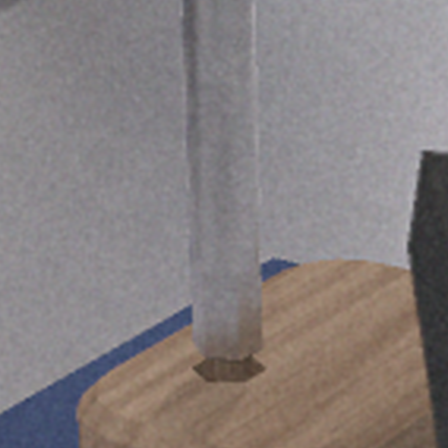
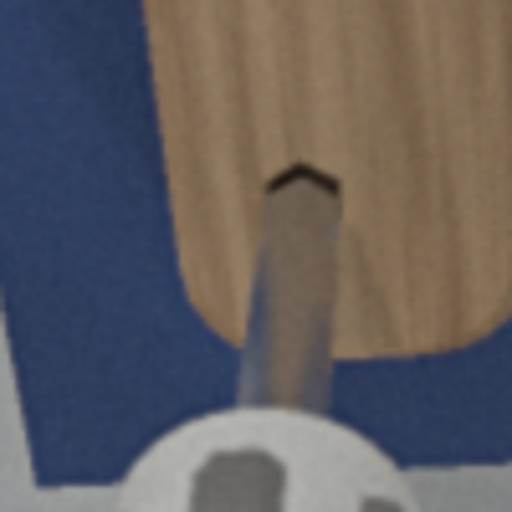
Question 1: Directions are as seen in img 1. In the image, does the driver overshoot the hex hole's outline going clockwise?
Yes.
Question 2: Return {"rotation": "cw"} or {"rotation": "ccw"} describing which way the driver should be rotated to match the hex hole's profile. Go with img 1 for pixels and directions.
{"rotation": "ccw"}
